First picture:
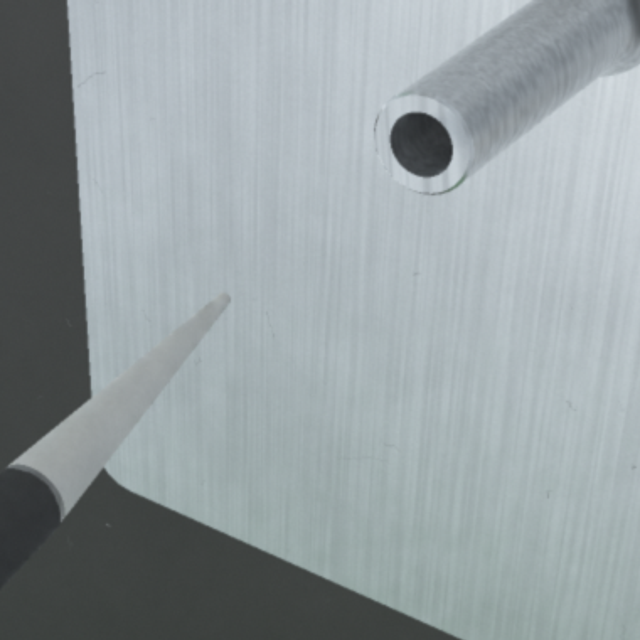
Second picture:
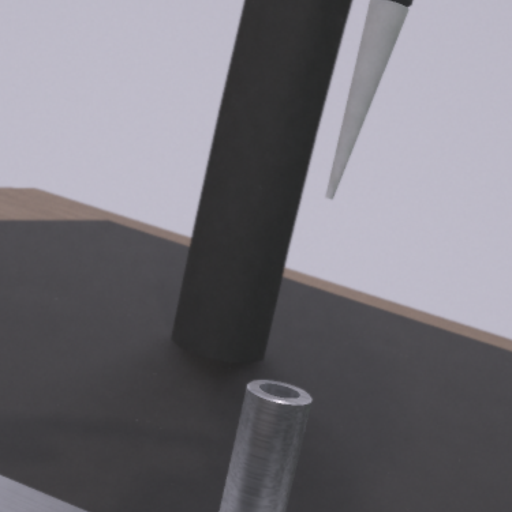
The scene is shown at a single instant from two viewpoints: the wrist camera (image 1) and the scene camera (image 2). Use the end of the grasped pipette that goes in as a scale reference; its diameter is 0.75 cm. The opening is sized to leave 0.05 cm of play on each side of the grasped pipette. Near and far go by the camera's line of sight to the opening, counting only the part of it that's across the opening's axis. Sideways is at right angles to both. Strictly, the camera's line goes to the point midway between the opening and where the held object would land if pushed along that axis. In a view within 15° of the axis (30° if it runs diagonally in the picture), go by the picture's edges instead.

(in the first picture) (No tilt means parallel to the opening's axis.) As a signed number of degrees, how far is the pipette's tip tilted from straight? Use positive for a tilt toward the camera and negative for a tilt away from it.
-2.7°

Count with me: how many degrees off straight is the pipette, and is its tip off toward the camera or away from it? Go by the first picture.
2.7 degrees, away from the camera.

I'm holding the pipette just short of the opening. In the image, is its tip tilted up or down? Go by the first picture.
Up

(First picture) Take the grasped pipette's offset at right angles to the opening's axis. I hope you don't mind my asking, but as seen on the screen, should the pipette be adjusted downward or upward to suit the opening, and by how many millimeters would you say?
Upward, 0.8 mm

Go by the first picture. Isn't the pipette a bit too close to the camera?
No

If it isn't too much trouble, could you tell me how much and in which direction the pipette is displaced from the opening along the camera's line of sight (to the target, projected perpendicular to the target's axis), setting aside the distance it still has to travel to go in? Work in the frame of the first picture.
0.8 mm away from the camera

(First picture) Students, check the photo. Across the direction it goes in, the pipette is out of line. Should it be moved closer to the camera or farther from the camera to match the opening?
Closer
